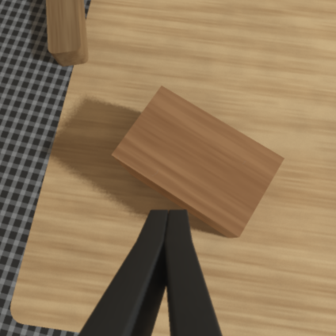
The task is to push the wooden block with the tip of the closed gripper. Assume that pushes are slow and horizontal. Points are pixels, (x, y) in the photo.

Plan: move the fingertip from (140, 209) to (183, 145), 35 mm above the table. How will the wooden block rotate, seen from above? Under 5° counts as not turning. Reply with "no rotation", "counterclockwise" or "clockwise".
clockwise
